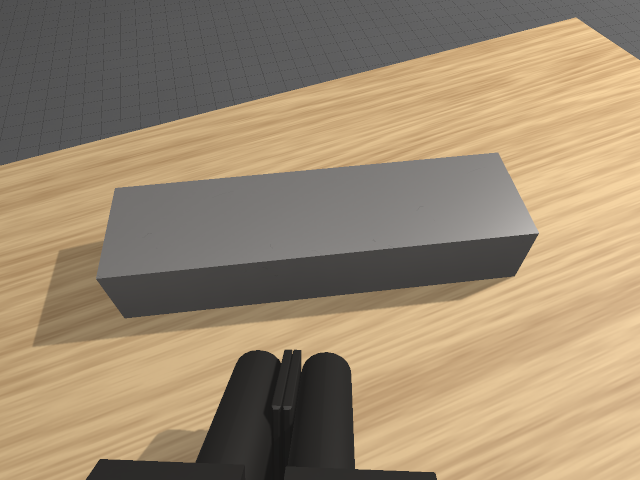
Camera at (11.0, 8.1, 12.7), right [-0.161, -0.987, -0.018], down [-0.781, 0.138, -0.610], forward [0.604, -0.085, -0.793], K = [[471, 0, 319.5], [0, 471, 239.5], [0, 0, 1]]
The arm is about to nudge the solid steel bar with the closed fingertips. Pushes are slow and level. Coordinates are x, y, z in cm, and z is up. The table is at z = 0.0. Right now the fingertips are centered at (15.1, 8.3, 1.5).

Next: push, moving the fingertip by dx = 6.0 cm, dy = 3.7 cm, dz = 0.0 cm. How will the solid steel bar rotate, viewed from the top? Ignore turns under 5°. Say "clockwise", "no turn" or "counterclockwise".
clockwise

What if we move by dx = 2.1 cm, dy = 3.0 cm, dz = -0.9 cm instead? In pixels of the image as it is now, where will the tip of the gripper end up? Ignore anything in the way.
(179, 346)

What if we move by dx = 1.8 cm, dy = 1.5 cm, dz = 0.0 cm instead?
(227, 334)
